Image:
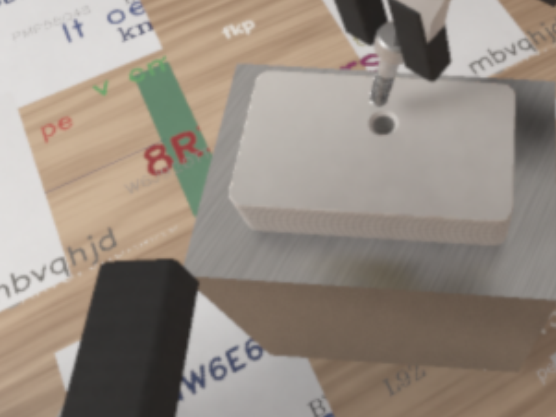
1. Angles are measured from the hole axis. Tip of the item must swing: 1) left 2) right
2

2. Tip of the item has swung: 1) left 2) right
1

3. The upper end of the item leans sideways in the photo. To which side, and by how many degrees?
Right, 15°

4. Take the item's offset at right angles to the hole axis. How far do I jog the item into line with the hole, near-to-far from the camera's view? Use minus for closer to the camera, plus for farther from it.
-5.0 mm

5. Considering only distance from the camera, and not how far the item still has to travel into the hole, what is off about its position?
It is too far from the camera

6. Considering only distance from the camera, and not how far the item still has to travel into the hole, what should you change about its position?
Move it closer to the camera
